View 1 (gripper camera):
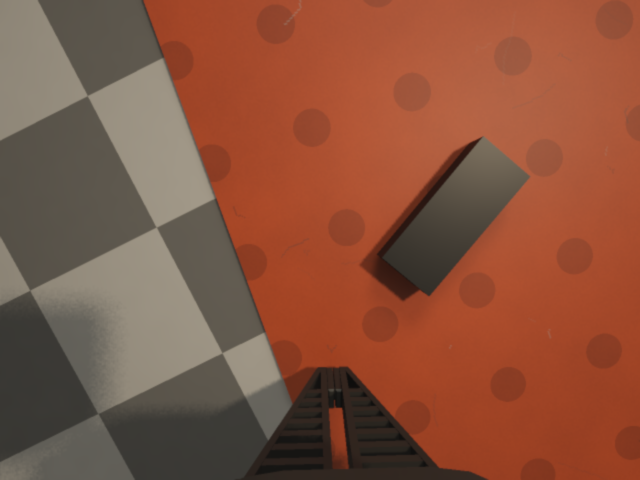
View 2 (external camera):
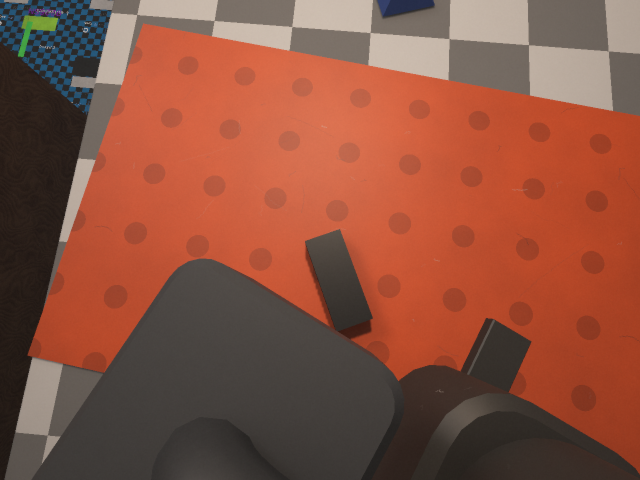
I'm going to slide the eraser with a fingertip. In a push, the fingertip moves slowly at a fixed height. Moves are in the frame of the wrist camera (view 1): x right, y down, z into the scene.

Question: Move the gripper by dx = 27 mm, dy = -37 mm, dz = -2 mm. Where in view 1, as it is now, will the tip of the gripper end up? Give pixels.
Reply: (410, 270)

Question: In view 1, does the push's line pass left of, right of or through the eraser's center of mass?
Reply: Through it

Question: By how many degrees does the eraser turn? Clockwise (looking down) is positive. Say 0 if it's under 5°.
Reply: 0
